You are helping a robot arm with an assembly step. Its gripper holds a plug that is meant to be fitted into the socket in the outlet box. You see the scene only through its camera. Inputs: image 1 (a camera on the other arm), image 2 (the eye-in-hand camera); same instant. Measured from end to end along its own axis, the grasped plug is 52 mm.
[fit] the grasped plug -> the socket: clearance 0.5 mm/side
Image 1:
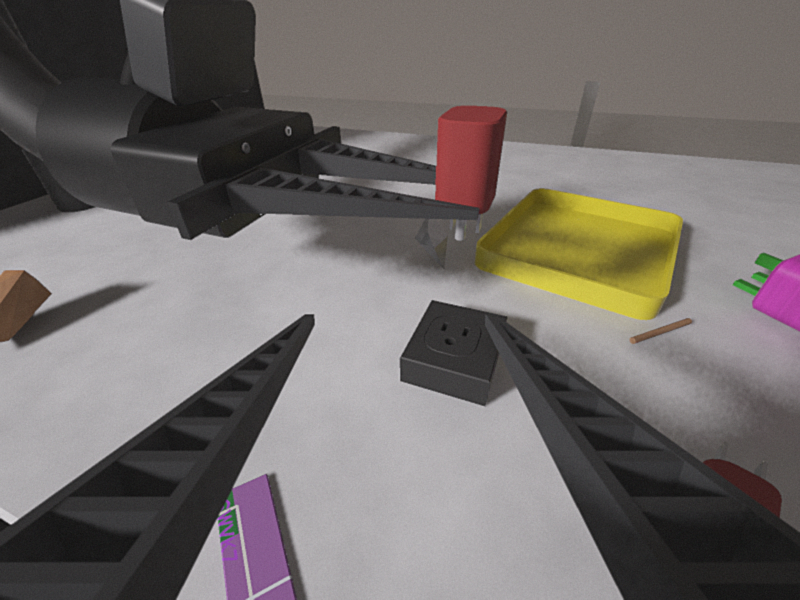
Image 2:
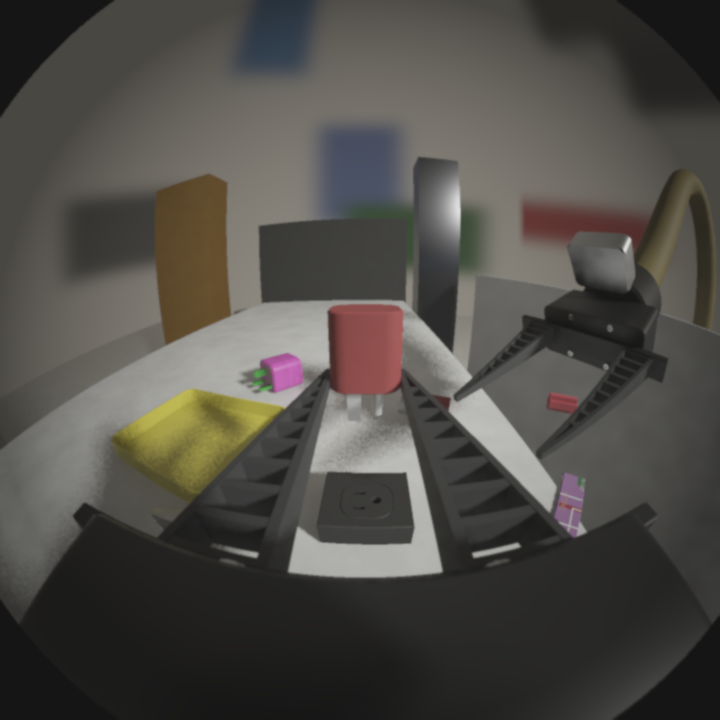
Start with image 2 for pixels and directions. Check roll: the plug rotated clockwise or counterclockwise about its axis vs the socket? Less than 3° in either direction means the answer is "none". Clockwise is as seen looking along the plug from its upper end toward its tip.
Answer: none

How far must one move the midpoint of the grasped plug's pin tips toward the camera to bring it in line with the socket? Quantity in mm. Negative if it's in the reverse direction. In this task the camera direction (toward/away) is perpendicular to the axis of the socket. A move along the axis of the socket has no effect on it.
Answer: 0
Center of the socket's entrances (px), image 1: (452, 334)
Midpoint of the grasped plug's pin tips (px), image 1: (462, 233)
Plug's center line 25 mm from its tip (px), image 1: (467, 181)
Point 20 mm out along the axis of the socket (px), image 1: (455, 307)
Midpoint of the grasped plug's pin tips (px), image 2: (365, 413)
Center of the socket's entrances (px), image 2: (366, 499)
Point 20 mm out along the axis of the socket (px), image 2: (367, 478)
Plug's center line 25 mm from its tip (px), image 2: (365, 366)
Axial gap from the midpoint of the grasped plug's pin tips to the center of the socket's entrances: 64 mm
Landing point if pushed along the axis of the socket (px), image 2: (365, 499)
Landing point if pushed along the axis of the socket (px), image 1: (453, 333)

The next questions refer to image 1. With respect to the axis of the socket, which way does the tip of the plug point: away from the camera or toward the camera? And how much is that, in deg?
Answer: 0°

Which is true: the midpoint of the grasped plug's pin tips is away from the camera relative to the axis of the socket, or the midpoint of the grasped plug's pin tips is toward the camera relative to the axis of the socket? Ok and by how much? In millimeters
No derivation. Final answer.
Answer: Away, 1 mm
